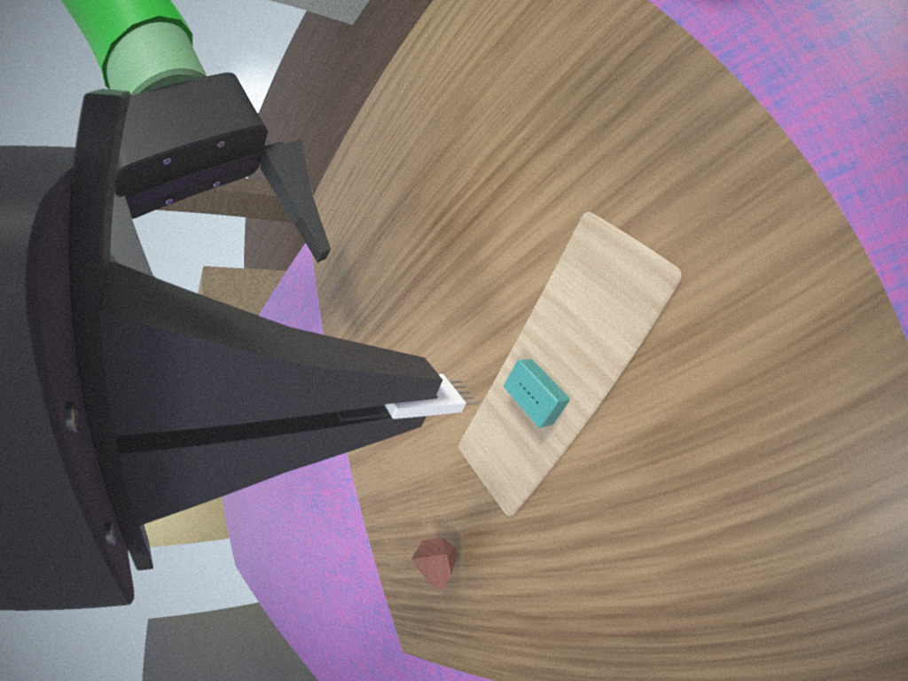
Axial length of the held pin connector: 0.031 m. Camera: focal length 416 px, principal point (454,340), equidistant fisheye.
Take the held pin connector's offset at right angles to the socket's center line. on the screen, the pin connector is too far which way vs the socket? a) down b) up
b
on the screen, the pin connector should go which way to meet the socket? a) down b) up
a
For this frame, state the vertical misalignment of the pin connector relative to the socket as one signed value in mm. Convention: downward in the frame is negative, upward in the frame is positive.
+2.9 mm
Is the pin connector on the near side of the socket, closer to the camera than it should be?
Yes
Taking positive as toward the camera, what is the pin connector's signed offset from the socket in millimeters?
+2.6 mm
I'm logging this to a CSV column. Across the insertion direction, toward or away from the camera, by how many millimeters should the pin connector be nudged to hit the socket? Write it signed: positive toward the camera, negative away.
-2.6
